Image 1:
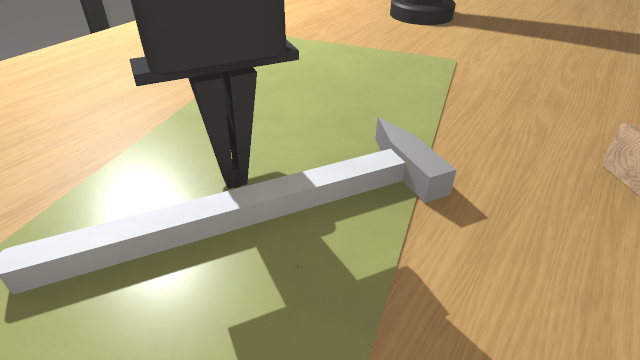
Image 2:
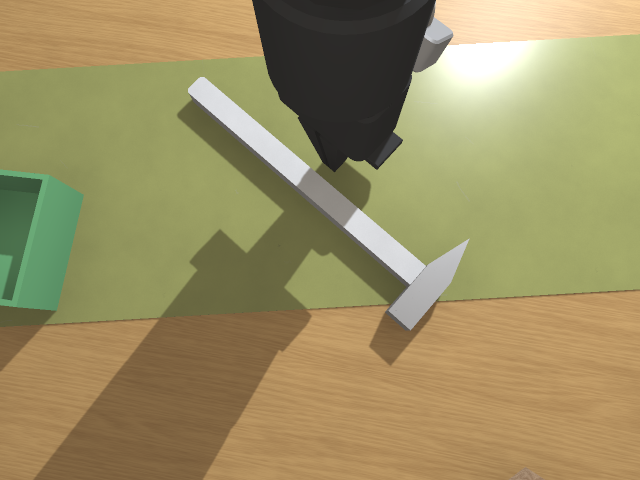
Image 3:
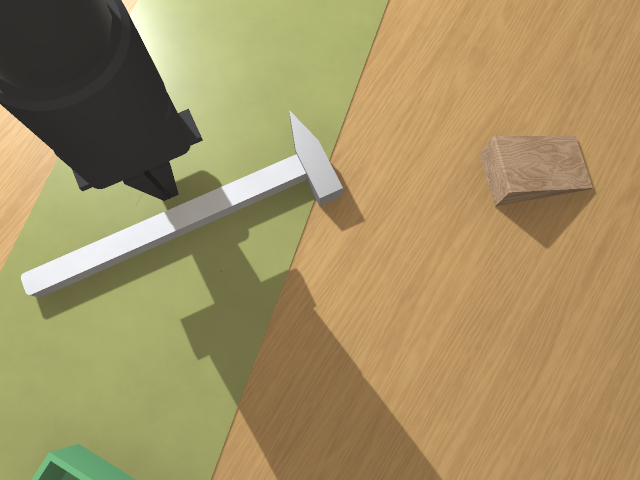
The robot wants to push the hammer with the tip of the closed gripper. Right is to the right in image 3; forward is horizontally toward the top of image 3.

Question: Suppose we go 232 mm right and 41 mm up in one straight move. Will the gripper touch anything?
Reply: Yes.
